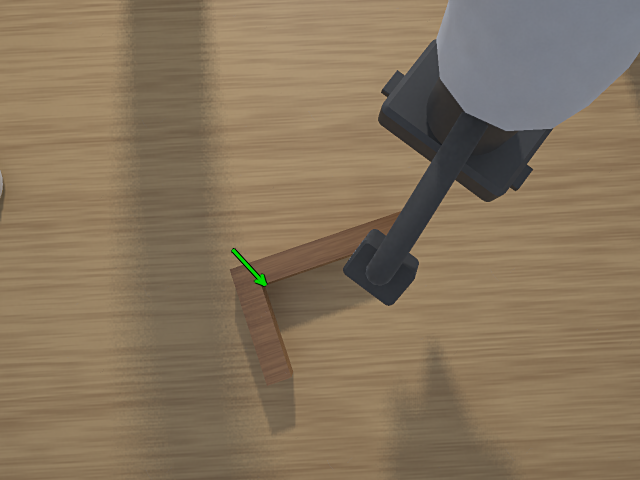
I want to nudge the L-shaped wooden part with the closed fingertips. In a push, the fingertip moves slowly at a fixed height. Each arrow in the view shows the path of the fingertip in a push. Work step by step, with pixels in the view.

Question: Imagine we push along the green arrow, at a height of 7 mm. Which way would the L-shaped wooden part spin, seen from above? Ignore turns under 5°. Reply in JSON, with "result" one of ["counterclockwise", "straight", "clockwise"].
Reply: Center of mass: [301, 280]
Path: [233, 250] to [264, 284]
Looking along the push, its line passes 26 mm right of the center of mass.
Pushing on the right turns it counterclockwise.
Answer: {"result": "counterclockwise"}
